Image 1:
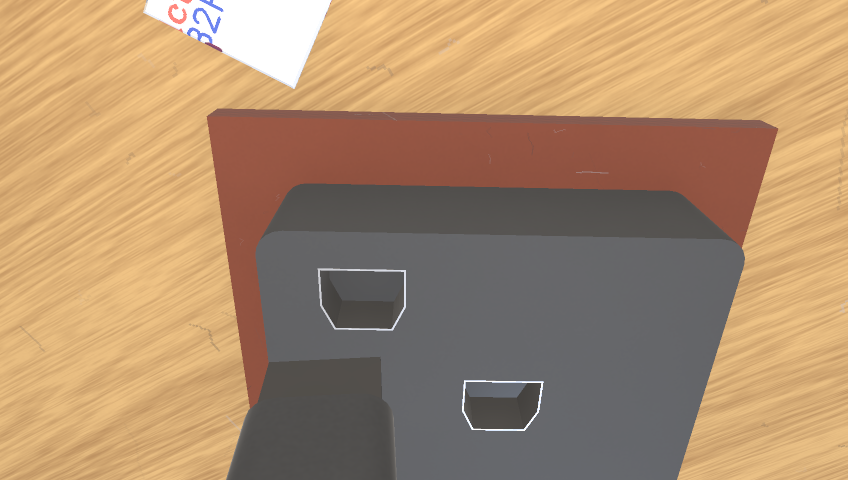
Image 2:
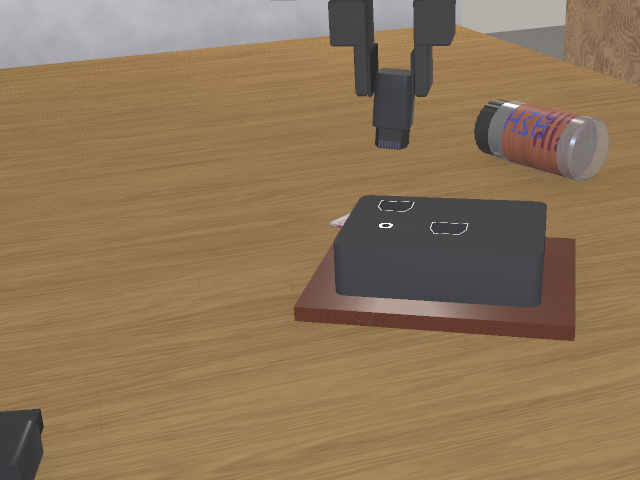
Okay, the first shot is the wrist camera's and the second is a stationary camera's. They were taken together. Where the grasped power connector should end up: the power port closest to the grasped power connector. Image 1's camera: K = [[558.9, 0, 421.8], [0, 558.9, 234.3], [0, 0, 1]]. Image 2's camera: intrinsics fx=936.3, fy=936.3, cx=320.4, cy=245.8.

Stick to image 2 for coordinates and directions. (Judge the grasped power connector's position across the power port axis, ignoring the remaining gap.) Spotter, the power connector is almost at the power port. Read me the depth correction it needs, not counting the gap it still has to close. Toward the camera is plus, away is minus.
+3.4 mm
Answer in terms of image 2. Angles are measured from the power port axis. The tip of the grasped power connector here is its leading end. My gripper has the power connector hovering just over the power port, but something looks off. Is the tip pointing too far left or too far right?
Too far left.
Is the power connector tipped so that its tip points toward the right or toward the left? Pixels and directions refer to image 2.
Its tip points toward the left.
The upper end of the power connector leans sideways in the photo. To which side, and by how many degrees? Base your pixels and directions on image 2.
Right, 5°
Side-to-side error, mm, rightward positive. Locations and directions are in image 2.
-1.6 mm
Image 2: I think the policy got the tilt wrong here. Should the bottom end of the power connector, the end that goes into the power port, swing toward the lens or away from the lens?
away
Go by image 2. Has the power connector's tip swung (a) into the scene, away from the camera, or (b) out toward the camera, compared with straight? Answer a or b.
b
